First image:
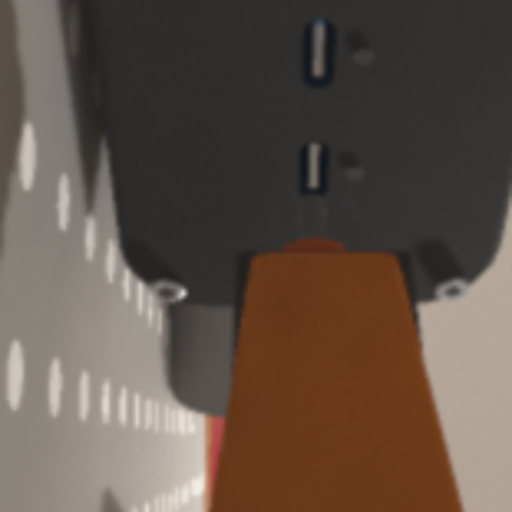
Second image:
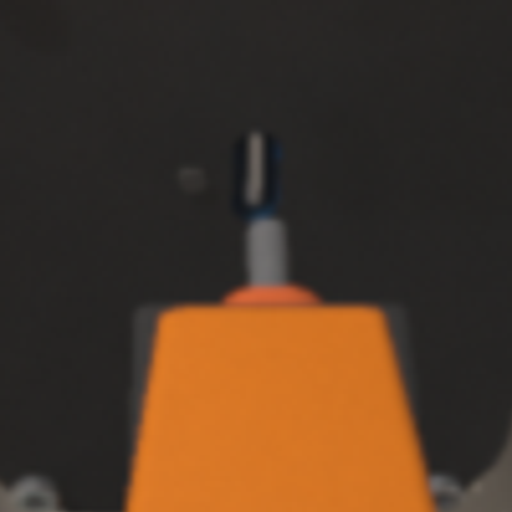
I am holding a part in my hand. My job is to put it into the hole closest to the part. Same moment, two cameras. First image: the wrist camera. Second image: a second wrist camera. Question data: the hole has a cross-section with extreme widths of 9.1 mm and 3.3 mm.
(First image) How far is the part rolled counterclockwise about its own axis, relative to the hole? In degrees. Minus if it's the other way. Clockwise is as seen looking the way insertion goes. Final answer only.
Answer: 0
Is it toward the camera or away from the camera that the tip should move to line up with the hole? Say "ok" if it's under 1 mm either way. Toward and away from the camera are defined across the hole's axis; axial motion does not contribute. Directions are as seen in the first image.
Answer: ok
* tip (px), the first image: [311, 219]
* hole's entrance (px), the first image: [314, 171]
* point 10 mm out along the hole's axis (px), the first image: [316, 240]
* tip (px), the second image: [266, 258]
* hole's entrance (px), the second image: [255, 178]
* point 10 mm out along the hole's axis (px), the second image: [259, 285]
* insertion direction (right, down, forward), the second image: [0.01, -0.56, 0.83]
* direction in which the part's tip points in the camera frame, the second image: [0.01, -0.55, 0.83]
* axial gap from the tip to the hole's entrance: 7 mm
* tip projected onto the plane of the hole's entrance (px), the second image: [263, 181]
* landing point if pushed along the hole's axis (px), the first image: [309, 169]
